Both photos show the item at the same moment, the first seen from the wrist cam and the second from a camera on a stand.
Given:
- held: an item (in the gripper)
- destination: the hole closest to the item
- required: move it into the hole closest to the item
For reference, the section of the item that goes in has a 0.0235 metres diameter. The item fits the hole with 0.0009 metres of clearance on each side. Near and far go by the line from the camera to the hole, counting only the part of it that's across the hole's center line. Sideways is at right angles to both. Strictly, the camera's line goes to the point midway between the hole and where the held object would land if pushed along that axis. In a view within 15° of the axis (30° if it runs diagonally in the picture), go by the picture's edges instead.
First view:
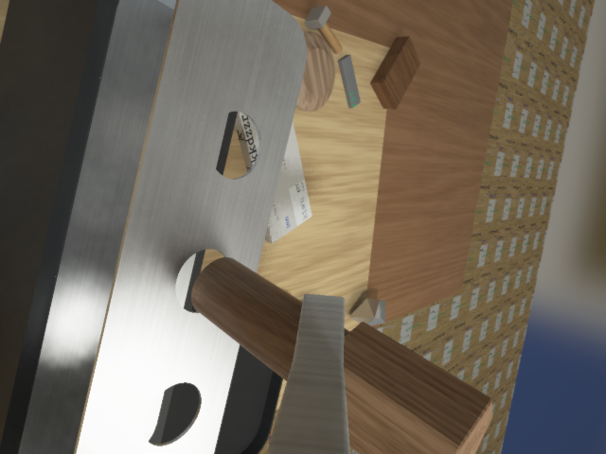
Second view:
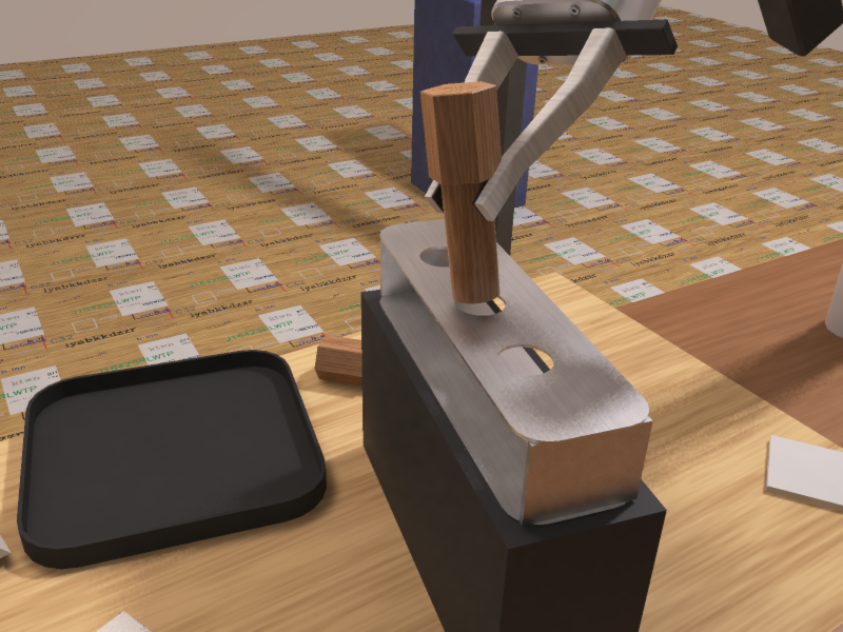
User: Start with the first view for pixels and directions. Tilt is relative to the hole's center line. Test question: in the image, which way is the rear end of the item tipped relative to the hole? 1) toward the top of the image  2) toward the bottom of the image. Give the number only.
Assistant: 2
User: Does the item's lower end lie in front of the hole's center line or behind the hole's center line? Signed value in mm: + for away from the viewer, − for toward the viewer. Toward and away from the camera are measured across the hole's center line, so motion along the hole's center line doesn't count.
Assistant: 2.3
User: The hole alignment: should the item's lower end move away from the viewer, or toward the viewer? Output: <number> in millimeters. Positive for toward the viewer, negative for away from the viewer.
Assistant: 2.3
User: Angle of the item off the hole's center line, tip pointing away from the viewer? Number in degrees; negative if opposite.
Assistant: -8
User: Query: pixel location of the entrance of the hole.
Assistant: (204,281)
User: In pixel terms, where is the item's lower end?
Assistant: (217,285)
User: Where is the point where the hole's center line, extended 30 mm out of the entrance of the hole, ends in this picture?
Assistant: (257,306)
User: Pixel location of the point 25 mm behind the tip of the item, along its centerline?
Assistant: (262,317)
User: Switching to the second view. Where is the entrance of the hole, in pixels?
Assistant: (480,302)
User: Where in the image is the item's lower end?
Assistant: (476,294)
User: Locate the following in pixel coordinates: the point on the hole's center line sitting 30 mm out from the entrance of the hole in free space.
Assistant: (483,247)
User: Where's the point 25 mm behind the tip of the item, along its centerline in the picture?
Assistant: (471,245)
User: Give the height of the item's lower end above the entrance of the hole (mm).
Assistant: 5.0
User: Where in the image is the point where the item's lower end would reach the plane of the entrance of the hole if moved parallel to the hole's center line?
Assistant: (475,303)
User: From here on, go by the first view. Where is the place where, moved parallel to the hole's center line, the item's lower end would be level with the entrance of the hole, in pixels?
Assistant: (209,282)
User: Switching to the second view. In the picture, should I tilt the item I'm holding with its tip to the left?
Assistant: Yes
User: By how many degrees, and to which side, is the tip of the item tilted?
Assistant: 8° to the right
